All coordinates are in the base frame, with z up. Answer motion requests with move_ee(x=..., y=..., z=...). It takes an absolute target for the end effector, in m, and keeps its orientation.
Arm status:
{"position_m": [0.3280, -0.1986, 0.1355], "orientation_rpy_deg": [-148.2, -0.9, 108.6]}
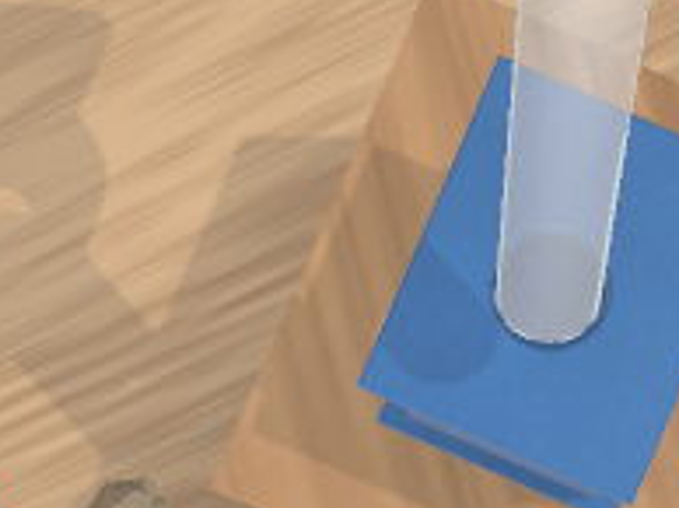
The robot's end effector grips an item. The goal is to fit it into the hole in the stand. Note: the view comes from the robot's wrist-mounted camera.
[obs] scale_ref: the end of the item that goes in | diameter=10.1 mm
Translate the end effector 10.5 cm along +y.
move_ee(x=0.3280, y=-0.0936, z=0.1355)
